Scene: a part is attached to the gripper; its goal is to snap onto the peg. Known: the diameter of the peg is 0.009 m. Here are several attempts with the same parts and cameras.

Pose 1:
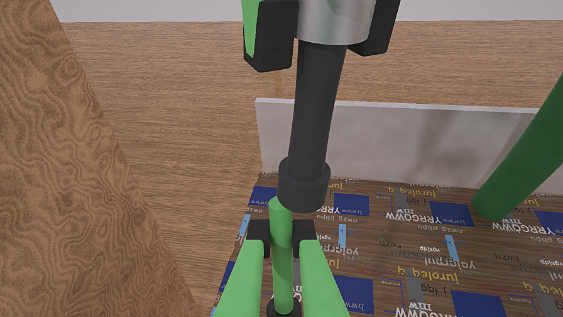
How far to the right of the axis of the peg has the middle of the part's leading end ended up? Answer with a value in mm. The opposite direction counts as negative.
7.7
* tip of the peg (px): [280, 198]
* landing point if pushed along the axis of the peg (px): [301, 207]
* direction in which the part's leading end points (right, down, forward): [-0.06, 0.78, 0.62]

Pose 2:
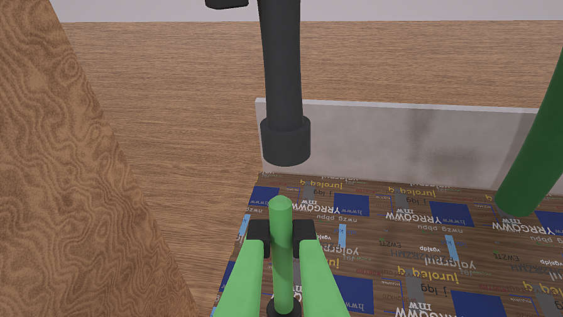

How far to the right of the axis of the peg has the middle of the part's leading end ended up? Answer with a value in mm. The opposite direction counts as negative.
2.9
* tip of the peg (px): [280, 198]
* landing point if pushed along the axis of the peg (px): [287, 193]
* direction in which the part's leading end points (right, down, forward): [0.05, 0.84, 0.54]

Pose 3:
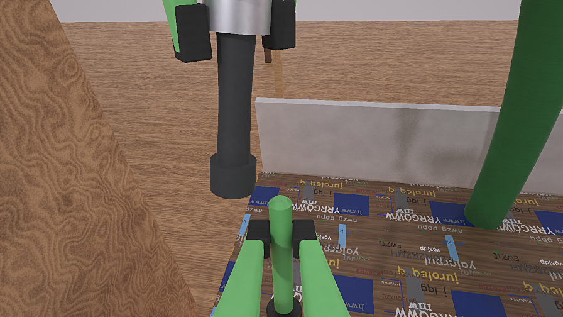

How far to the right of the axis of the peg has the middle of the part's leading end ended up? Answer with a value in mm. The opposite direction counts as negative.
-17.6
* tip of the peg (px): [280, 198]
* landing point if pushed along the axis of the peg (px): [233, 192]
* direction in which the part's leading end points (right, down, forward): [-0.08, 0.91, 0.41]

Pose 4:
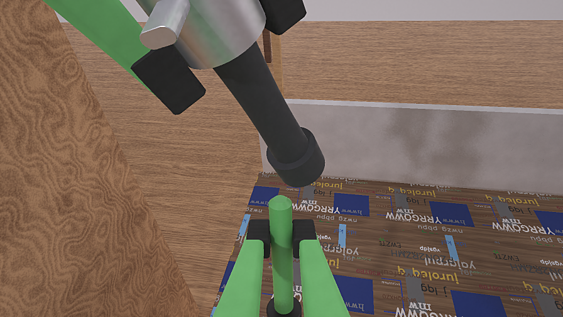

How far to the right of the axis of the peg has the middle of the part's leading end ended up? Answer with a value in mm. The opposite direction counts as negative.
8.2
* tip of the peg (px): [280, 198]
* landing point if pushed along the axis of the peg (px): [301, 196]
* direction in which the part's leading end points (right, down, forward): [0.36, 0.54, 0.76]

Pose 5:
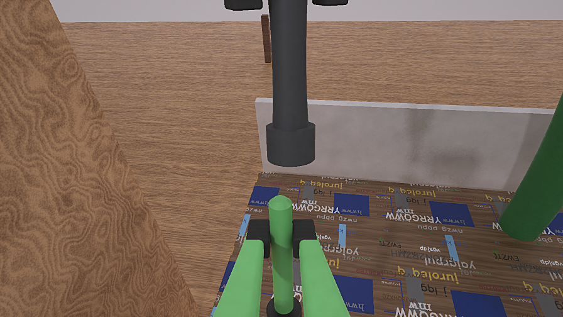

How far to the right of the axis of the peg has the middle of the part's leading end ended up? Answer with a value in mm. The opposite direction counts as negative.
4.4
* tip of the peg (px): [280, 198]
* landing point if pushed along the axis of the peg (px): [291, 194]
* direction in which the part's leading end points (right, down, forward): [0.03, 0.94, 0.33]

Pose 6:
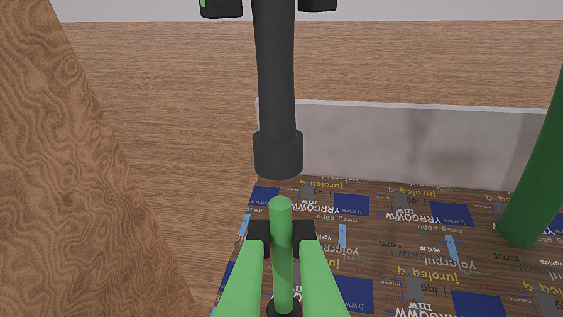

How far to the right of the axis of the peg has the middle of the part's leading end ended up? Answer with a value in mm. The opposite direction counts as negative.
0.0
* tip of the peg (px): [280, 198]
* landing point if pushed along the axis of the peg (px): [280, 198]
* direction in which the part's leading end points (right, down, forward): [0.03, 0.88, 0.47]

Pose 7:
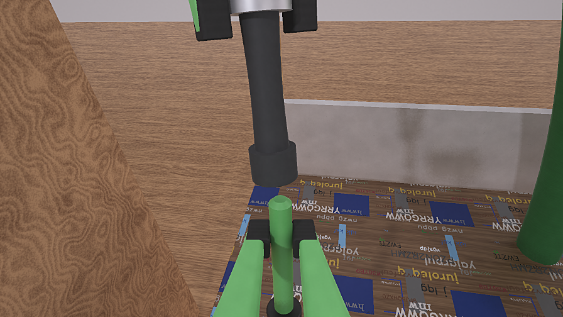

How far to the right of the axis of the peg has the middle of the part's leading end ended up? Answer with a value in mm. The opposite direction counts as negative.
-1.6
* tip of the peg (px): [280, 198]
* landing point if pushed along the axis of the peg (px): [275, 193]
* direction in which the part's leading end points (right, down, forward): [0.08, 0.93, 0.37]

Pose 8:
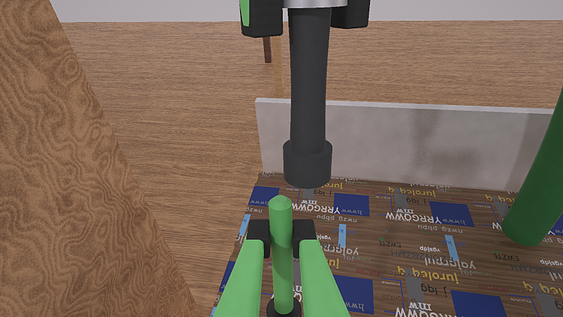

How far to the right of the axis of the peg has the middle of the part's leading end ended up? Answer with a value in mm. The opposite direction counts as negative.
10.2
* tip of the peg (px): [280, 198]
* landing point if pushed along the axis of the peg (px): [306, 195]
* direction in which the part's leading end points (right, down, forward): [0.03, 0.88, 0.47]
